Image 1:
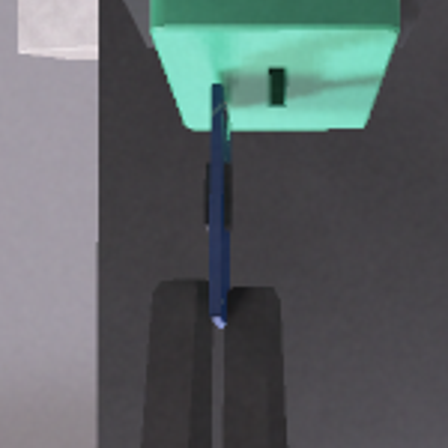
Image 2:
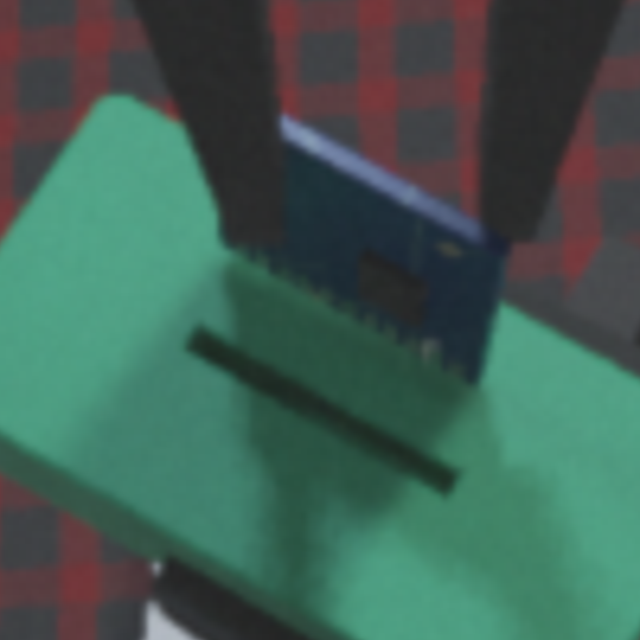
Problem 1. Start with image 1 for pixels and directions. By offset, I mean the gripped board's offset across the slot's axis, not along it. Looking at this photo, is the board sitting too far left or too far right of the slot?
It's sitting too far left.
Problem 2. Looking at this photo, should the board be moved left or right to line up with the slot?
It should be moved right.
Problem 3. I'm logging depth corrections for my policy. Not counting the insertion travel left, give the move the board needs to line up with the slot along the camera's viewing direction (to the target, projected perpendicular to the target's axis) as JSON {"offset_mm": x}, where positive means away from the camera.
{"offset_mm": -2.2}
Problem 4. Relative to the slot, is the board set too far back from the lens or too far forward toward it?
Too far back from the lens, 2.2 mm.
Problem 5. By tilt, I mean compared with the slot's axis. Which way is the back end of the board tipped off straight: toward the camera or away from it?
The back end is tipped toward the camera.
